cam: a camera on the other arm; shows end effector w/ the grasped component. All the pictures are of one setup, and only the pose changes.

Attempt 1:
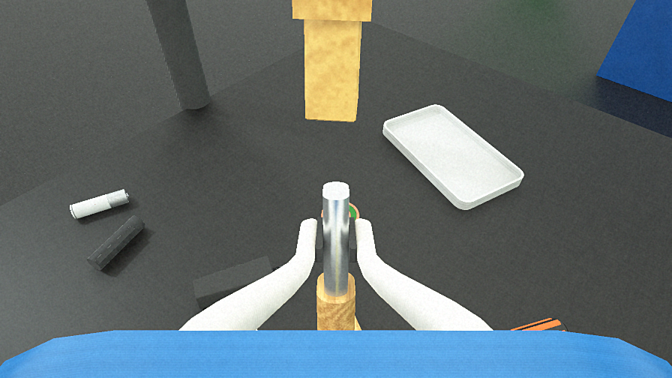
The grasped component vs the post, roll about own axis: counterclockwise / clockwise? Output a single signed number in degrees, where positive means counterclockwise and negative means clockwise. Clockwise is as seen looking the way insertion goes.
-4

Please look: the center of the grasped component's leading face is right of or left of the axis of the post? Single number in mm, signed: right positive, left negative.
-0.7

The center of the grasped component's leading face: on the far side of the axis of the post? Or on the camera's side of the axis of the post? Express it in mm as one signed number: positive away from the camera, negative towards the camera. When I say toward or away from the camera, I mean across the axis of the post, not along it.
5.5

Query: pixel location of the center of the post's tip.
(335, 190)

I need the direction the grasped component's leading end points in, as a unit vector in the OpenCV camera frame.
[-0.02, 0.88, 0.48]

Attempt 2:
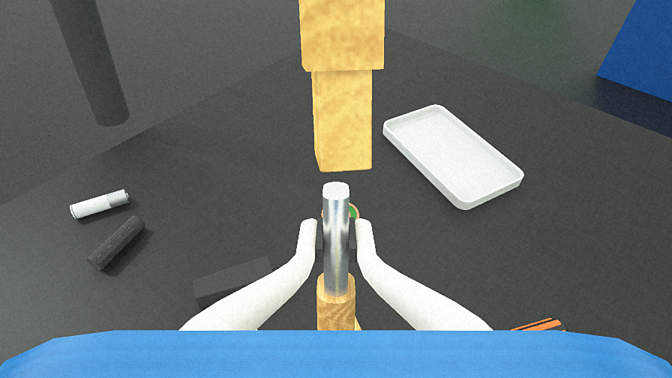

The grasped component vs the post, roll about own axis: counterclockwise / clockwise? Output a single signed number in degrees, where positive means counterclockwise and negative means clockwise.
7

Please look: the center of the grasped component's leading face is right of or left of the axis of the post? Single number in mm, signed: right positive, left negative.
1.3

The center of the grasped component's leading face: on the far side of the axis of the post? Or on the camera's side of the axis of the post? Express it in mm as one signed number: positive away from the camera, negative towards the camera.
-1.3

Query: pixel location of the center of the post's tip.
(335, 190)

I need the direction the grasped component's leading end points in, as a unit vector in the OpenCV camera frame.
[0.02, 0.94, 0.34]

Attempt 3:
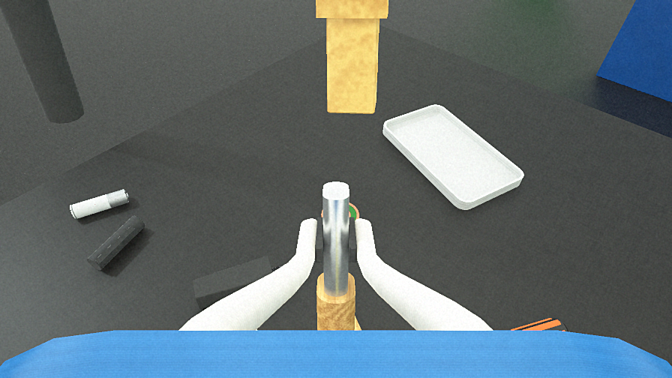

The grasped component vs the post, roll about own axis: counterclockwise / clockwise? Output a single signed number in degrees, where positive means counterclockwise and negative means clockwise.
-7

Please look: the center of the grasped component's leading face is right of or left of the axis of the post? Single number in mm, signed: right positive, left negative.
4.1

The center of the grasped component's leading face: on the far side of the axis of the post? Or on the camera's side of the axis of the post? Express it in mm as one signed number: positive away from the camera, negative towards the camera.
13.2

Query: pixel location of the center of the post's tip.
(335, 190)

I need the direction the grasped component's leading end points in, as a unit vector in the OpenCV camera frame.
[0.00, 0.92, 0.40]

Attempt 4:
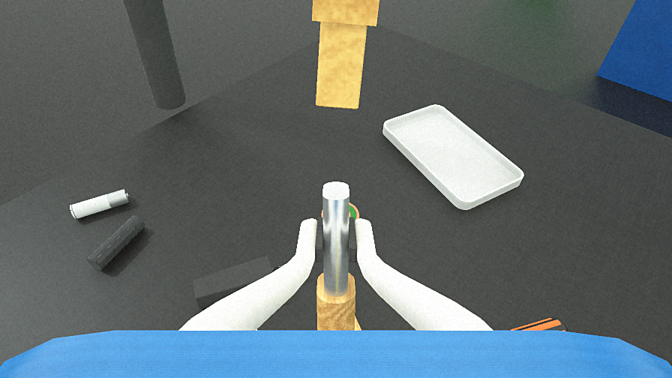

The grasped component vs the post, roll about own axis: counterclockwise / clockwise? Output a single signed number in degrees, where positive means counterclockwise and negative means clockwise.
0

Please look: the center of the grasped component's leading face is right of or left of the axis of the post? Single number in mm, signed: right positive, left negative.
0.3

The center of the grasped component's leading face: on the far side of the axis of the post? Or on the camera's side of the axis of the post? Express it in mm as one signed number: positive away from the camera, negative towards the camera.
24.5

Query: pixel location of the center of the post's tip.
(335, 190)

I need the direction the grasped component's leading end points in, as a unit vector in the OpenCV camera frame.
[-0.08, 0.87, 0.48]

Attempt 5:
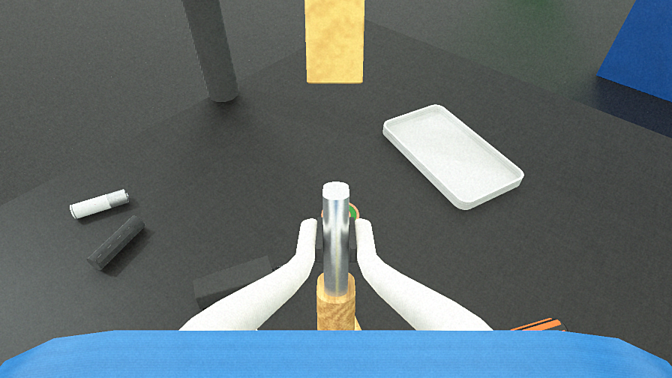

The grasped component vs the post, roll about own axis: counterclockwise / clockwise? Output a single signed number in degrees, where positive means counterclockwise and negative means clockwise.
0

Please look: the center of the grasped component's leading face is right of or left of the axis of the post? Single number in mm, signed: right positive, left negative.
-0.2

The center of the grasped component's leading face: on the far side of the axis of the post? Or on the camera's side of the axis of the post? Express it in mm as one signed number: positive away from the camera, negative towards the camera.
0.1

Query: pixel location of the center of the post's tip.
(335, 190)

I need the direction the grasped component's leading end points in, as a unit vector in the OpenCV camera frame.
[0.00, 0.92, 0.40]
